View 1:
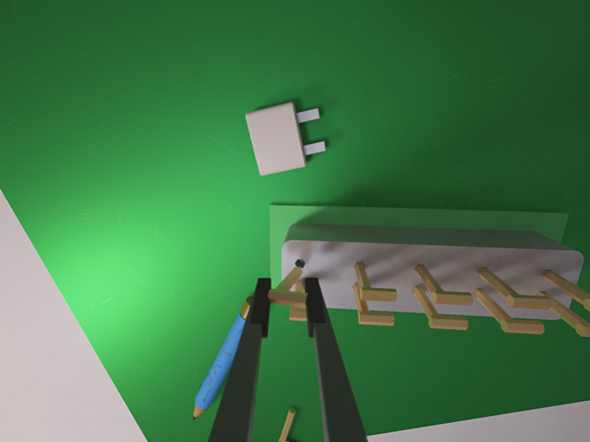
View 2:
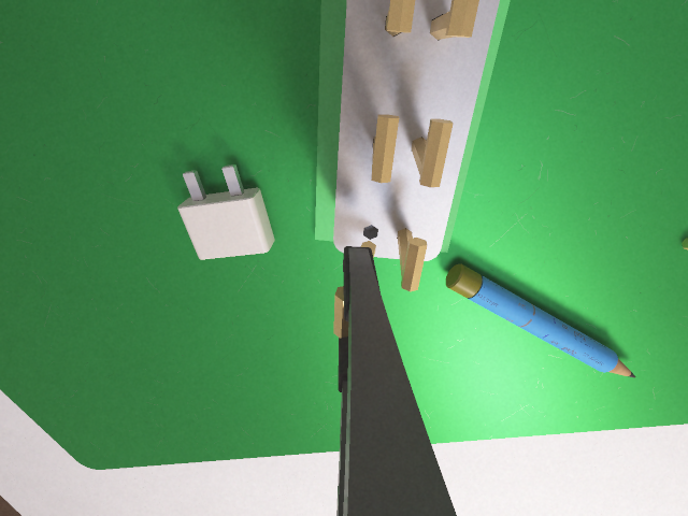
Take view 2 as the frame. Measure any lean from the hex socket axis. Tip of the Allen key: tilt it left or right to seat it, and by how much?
Left by 10°

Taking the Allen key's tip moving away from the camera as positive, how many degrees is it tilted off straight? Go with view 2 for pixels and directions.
-10°

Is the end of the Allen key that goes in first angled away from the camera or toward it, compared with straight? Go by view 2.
toward

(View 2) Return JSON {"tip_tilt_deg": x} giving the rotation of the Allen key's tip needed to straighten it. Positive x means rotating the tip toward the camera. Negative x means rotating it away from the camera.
{"tip_tilt_deg": -10}
